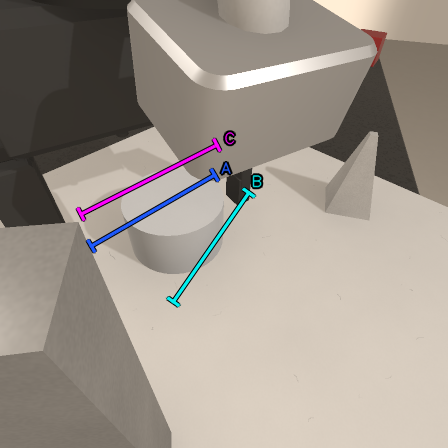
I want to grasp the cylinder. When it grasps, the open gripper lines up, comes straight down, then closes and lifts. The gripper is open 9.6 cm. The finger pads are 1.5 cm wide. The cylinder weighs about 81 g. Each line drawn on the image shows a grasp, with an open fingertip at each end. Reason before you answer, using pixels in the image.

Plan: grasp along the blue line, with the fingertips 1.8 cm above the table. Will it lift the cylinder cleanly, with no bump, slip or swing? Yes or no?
Open fingertips: (91, 246) and (214, 175)
Way in: clear.
The fingers overlap it by 1.5 cm from their tips.
Width at the pads: 5.6 cm
Once gripped, the pads press on it about 15° from head-on.
Weight: about 81 g
Center of mass: (175, 219), 1.4 cm horizontally from the middle of where it's gripped
The pads can hold that.
Answer: Yes
